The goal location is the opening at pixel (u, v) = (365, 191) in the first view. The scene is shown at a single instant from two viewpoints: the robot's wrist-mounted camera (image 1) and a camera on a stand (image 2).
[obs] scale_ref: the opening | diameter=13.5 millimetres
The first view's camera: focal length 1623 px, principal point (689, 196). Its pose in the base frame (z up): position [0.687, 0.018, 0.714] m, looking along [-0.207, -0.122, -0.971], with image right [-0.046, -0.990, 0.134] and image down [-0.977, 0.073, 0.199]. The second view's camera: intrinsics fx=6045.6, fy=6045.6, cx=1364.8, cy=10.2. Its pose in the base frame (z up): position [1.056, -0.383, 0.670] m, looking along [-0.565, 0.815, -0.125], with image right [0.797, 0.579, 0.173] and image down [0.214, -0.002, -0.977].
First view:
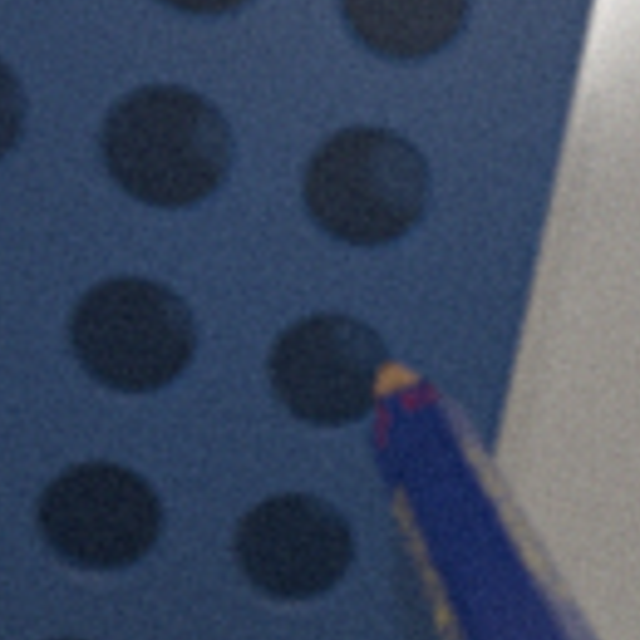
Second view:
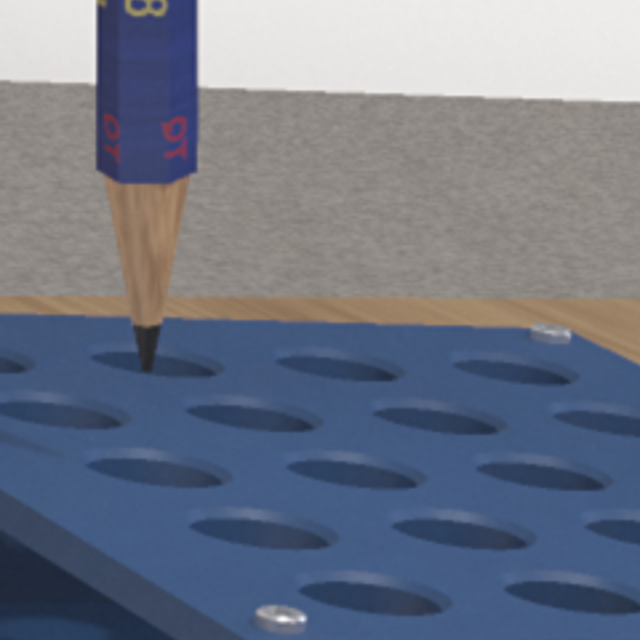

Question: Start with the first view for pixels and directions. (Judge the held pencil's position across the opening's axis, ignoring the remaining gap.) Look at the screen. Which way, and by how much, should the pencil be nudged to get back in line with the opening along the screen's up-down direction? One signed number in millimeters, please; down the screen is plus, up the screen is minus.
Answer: -16.9 mm
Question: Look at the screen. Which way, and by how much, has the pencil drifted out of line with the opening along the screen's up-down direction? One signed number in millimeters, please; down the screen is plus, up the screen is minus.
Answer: +16.9 mm
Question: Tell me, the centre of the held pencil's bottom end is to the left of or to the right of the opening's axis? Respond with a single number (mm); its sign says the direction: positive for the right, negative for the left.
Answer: 2.1
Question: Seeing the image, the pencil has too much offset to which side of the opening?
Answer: The right
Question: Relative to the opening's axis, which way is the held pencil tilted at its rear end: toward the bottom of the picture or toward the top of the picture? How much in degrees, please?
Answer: Down, 0.3°
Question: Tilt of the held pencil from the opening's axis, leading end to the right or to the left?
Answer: Left
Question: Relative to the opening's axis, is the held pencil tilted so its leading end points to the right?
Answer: No
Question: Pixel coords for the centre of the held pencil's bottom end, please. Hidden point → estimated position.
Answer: (385, 363)
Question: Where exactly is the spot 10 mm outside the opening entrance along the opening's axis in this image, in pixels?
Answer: (360, 209)
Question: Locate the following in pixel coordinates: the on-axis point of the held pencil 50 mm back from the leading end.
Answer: (473, 545)
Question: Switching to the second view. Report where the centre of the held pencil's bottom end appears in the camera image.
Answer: (147, 371)
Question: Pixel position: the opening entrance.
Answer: (260, 528)
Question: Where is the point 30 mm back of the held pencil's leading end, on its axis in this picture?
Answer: (147, 76)
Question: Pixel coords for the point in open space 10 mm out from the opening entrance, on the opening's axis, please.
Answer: (276, 428)
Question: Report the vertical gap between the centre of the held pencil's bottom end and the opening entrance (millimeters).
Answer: 11.4 mm
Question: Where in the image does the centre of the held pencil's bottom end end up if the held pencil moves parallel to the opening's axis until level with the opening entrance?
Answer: (130, 483)
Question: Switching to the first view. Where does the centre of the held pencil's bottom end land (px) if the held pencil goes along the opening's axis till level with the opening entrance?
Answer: (390, 334)
